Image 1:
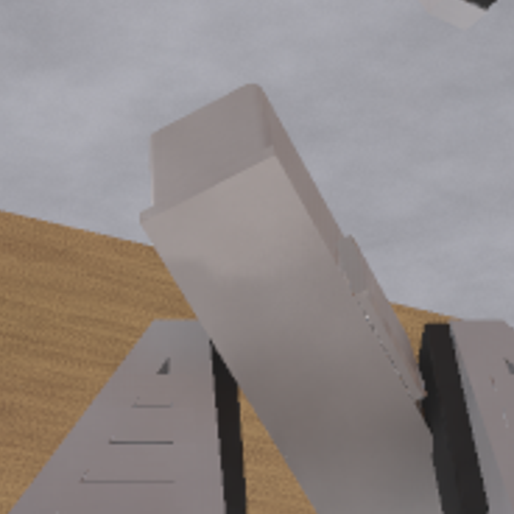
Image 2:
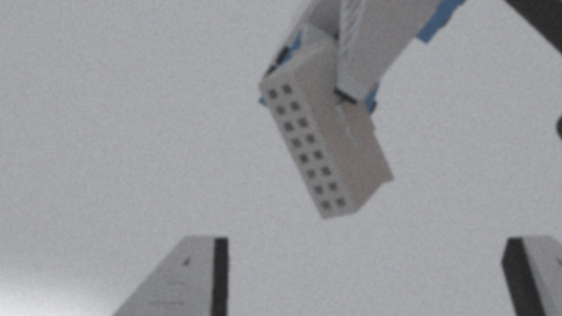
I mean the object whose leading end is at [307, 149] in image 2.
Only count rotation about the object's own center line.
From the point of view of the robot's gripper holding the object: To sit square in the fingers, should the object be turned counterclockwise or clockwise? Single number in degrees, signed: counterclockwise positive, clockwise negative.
-29

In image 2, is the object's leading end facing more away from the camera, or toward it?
toward

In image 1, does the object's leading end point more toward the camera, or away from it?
away

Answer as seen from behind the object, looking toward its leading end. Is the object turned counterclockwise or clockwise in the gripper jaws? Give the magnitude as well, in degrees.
counterclockwise, 29°

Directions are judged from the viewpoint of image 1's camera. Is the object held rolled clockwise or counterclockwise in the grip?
counterclockwise
